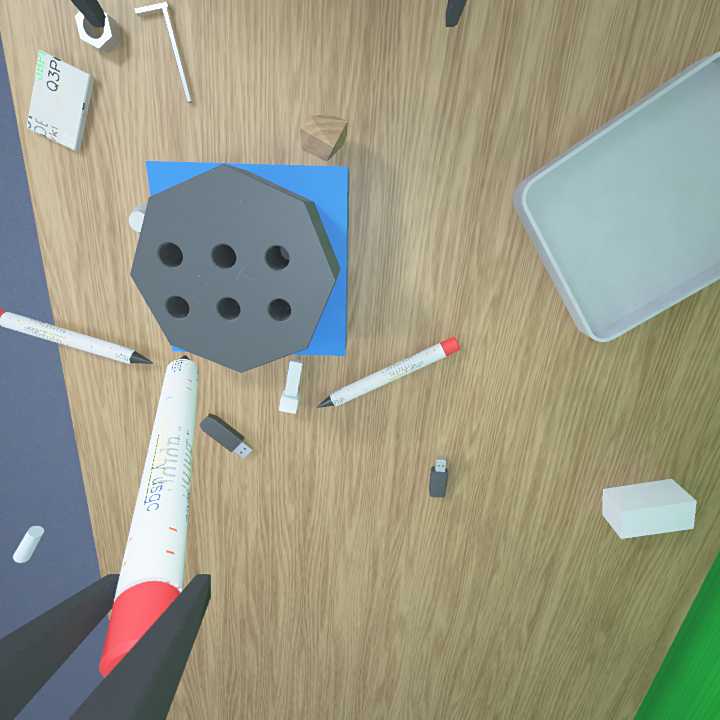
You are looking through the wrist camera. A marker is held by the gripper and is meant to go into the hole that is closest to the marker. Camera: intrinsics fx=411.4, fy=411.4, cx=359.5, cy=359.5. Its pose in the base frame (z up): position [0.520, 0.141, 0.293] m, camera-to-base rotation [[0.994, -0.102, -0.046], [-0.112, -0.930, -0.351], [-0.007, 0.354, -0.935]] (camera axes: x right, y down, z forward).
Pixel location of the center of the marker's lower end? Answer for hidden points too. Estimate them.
[185, 356]
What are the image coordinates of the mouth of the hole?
[228, 309]
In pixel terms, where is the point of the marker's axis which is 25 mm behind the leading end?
[181, 383]
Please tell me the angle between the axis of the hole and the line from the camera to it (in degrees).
22
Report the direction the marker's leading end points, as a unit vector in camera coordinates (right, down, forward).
[-0.30, -0.43, 0.85]
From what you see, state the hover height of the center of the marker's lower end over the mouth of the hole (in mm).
62
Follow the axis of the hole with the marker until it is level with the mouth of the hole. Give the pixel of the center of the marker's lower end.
[229, 318]
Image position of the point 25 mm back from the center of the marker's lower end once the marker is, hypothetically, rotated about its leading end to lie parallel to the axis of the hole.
[158, 379]
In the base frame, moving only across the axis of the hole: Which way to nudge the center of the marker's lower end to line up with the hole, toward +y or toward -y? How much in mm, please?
5 mm +y
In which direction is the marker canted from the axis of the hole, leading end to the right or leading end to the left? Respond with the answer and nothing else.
left
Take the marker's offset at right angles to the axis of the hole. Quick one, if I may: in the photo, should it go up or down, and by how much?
Up, 5 mm
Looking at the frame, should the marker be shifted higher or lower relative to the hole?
Higher
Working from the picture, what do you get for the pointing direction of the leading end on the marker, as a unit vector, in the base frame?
[-0.29, 0.13, -0.95]
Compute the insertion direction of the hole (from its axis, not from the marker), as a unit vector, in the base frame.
[0.00, 0.00, -1.00]
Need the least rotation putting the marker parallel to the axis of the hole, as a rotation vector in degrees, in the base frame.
[-8, -17, 0]
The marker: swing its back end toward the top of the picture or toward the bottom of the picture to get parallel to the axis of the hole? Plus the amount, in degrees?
6° up
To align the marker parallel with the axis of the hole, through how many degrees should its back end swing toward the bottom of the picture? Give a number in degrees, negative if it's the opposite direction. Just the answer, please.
-6
